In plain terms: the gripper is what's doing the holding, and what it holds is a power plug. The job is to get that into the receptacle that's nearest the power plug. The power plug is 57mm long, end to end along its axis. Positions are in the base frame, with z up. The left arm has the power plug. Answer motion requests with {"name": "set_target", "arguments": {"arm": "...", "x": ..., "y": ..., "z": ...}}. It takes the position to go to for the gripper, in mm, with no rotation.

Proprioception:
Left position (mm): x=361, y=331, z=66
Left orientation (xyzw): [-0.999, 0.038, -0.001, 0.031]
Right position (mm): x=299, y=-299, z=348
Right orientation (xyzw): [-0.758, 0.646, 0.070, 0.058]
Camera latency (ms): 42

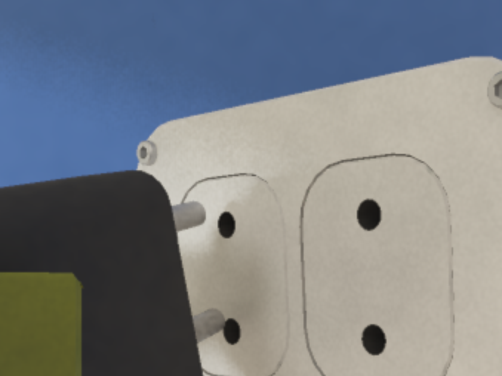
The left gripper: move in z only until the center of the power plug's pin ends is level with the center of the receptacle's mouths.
{"name": "set_target", "arguments": {"arm": "left", "x": 361, "y": 331, "z": 62}}
